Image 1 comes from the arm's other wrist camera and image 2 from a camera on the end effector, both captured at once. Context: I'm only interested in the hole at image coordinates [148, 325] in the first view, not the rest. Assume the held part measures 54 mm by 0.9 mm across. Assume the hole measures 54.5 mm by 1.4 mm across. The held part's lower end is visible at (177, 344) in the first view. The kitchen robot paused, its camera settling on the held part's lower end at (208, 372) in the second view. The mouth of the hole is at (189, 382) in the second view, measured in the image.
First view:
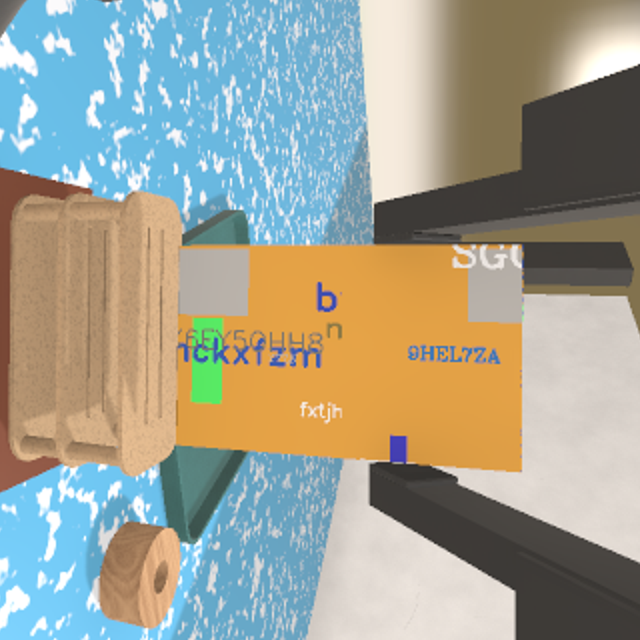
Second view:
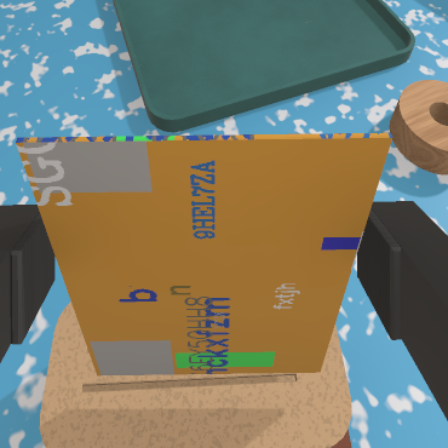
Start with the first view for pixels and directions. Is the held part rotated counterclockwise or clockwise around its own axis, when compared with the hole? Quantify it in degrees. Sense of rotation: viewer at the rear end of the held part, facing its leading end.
2° clockwise
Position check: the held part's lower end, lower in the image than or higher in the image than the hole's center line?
lower
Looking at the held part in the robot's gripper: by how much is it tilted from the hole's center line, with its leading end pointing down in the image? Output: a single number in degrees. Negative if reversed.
+1
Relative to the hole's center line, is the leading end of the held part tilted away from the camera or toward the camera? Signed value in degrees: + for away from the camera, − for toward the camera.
-7
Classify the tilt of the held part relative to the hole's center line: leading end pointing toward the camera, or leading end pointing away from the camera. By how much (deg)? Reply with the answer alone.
7° toward
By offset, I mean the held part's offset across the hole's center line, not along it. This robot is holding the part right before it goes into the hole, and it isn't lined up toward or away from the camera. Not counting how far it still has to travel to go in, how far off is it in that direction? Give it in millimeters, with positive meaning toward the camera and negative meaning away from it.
-1 mm
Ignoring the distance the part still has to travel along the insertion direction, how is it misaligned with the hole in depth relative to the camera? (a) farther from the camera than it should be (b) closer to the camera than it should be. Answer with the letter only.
a
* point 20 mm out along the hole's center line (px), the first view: (215, 328)
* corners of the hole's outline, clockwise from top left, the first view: (148, 230), (150, 230), (148, 420), (145, 421)
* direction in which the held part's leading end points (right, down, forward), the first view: [-0.97, -0.01, 0.25]
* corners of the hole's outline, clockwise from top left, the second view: (85, 384), (291, 373), (292, 380), (85, 391)
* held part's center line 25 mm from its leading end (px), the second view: (207, 326)
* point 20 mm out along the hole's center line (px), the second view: (187, 362)
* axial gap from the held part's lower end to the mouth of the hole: 9 mm
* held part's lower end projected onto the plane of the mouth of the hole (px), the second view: (208, 380)
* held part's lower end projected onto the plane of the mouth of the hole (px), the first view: (148, 343)
